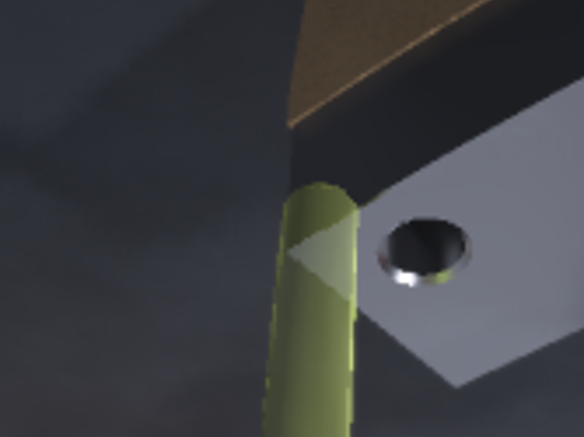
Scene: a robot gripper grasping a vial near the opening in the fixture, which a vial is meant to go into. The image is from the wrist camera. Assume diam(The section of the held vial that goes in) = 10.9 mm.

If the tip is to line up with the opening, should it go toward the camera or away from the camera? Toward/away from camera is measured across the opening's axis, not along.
Away
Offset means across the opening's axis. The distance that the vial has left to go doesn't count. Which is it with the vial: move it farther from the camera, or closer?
Move it farther from the camera, 11.1 mm.
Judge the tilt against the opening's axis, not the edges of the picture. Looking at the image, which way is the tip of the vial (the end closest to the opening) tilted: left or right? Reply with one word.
right
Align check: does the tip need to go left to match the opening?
No
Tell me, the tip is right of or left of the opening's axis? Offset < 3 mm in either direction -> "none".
Left
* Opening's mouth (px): (424, 252)
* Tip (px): (321, 208)
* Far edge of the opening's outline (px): (424, 280)
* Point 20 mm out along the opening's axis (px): (431, 350)
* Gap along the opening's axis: 1.3 mm
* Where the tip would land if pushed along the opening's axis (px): (321, 202)
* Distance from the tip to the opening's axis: 19.0 mm
